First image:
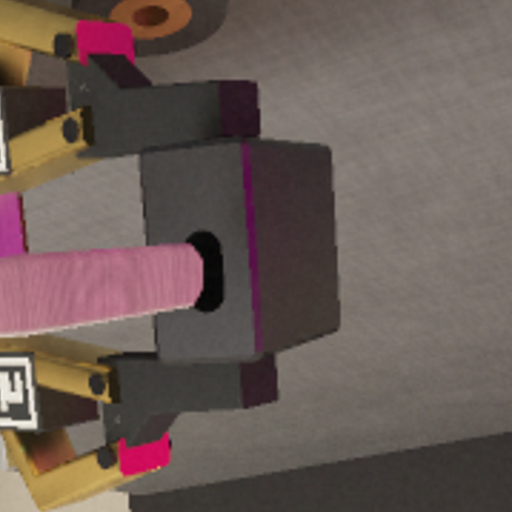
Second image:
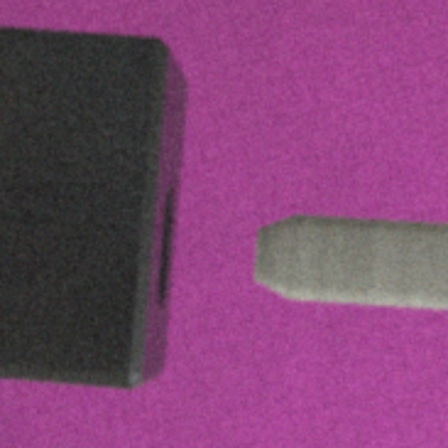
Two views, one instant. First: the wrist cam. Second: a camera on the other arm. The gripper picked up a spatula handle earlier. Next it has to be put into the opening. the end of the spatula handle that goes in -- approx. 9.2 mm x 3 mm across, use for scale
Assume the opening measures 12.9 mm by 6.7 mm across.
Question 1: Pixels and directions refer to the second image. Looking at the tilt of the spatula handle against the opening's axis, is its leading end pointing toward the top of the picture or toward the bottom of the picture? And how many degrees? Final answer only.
Down, 1°
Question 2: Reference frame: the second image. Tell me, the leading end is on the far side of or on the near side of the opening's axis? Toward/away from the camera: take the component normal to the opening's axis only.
Far side
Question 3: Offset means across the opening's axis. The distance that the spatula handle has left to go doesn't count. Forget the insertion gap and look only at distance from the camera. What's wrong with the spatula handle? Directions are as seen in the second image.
Too far from the camera.
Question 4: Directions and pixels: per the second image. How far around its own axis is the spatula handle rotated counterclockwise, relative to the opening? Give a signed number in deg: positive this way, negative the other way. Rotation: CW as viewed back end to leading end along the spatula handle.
-4
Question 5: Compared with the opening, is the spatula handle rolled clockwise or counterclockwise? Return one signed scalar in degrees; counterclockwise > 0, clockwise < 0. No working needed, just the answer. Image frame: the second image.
-4
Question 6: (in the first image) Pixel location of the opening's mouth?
(204, 271)
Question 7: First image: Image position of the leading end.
(197, 274)
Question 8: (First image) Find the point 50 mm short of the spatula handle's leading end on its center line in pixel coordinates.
(27, 294)
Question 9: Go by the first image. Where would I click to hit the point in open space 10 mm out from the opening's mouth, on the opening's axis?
(178, 275)
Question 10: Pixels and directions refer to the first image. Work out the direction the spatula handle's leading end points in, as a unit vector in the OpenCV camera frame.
[0.39, -0.25, 0.89]
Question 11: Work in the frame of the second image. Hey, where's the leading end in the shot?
(255, 254)
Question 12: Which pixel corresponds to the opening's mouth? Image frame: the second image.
(165, 246)
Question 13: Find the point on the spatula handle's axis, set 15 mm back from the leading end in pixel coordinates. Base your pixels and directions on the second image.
(394, 262)
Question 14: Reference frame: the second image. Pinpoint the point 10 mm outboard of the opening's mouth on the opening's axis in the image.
(259, 253)
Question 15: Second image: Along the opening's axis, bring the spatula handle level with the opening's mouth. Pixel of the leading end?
(169, 247)
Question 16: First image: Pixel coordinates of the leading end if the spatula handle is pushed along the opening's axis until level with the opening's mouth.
(220, 270)
